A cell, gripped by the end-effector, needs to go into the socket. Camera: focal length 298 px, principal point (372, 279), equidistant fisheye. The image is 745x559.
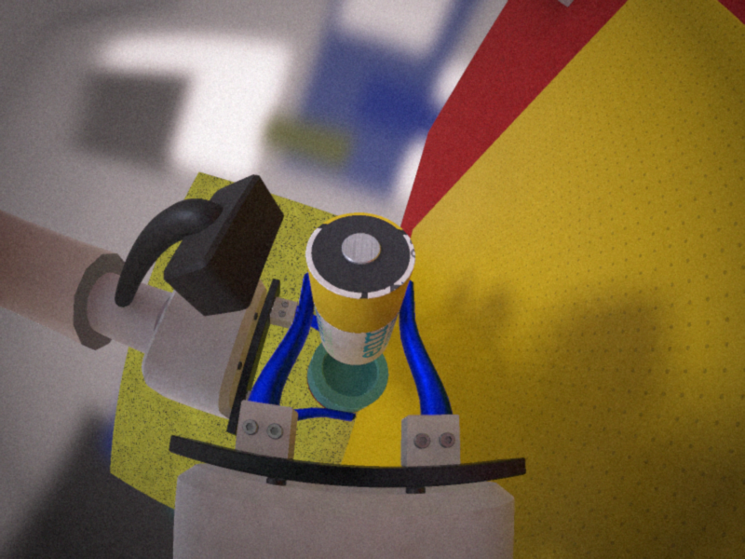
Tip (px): (355, 331)
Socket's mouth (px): (351, 369)
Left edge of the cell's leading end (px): (320, 330)
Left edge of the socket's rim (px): (323, 365)
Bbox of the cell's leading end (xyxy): [320, 301, 389, 365]
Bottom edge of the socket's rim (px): (350, 396)
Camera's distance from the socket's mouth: 19.2 cm
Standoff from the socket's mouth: 53.5 mm
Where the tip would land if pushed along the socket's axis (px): (332, 365)

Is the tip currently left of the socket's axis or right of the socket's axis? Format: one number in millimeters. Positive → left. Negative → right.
11.8

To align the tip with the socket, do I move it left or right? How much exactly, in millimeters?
Right, 11.8 mm

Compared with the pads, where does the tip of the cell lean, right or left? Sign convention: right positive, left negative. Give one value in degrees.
0

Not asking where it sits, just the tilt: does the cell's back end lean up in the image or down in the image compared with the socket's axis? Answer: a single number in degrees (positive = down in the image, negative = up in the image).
2

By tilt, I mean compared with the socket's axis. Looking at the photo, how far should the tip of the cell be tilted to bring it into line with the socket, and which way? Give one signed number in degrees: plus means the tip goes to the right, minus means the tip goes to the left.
-14°
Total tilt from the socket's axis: 14 degrees
